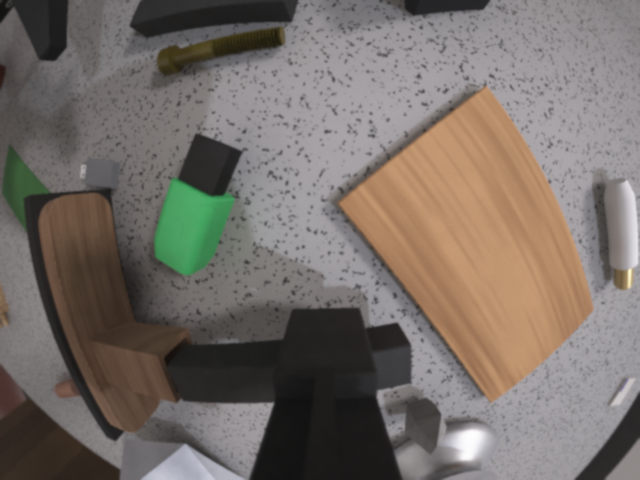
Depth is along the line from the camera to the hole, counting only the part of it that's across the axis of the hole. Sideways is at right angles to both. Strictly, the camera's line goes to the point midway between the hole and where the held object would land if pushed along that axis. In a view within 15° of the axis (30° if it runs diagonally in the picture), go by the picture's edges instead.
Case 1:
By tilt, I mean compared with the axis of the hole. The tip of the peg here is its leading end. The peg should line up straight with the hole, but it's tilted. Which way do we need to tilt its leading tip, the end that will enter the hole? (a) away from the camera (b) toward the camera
a

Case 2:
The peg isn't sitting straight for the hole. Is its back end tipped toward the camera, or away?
Away

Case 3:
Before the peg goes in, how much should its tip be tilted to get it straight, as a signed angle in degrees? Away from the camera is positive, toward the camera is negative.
+3°

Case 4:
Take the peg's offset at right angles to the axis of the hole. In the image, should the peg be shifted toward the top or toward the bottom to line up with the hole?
Toward the top

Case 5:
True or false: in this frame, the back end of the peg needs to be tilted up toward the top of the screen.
False

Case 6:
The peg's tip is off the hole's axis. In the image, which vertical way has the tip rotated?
Down
